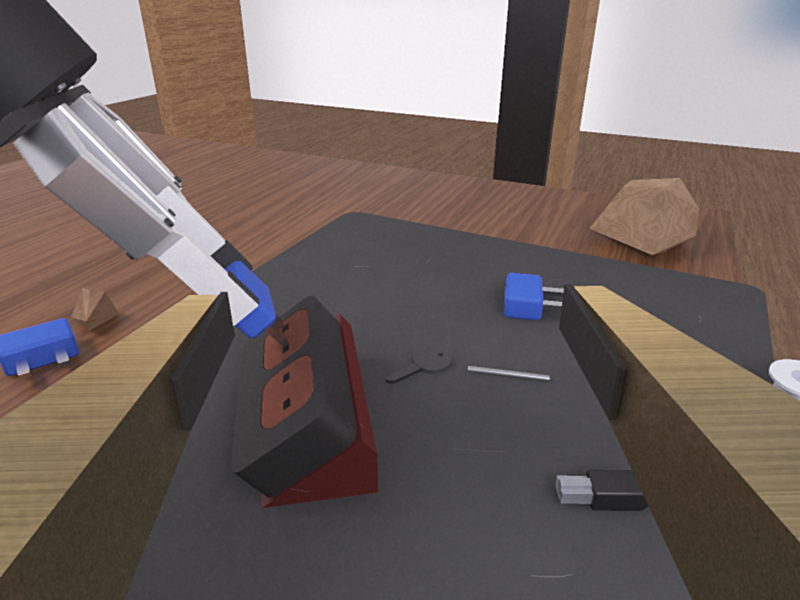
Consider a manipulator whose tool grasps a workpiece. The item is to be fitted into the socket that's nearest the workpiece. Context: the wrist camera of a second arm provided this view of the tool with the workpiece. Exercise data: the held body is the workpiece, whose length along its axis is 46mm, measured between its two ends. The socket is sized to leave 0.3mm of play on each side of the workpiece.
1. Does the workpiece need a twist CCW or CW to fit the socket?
It needs an 8° twist CW.

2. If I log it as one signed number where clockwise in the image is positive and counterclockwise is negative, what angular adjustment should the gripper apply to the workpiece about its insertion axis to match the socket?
8°

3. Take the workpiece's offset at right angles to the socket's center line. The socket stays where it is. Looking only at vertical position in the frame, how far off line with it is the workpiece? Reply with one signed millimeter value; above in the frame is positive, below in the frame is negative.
+0.9 mm
